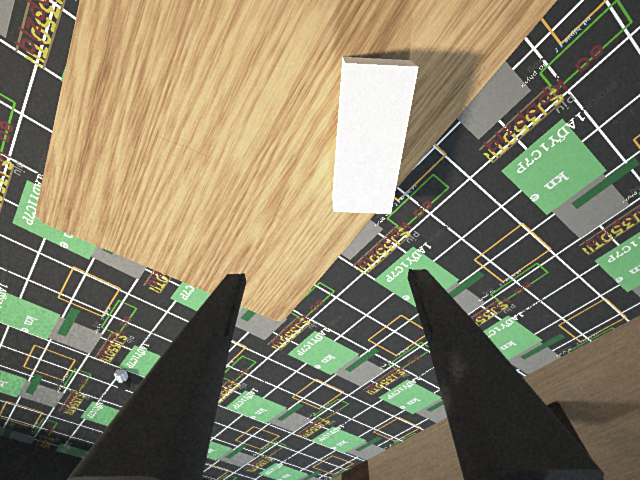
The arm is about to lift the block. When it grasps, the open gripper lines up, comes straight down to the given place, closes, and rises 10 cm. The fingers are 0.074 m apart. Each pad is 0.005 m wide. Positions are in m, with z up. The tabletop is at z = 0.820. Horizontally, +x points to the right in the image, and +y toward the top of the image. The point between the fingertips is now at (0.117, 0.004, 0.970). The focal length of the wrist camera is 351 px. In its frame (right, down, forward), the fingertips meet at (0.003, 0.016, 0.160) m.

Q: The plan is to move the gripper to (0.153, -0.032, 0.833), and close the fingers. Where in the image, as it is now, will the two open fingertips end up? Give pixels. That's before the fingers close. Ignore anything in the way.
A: (321, 201) and (410, 198)

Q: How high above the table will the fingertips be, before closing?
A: 0.013 m

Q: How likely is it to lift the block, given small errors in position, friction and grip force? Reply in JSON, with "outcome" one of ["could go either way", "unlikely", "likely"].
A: {"outcome": "likely"}

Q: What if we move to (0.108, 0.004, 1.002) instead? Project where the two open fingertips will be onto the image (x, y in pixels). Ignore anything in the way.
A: (206, 333) and (400, 329)

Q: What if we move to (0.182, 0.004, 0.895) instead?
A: (368, 198) and (485, 195)

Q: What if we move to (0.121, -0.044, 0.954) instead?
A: (266, 321) and (395, 318)

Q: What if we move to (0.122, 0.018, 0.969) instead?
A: (252, 252) and (422, 248)

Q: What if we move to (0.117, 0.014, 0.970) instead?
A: (242, 259) and (411, 255)

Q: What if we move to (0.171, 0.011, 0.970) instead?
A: (363, 264) and (530, 260)

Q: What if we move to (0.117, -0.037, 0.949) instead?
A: (260, 308) and (389, 305)

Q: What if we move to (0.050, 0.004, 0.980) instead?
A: (85, 293) and (256, 289)
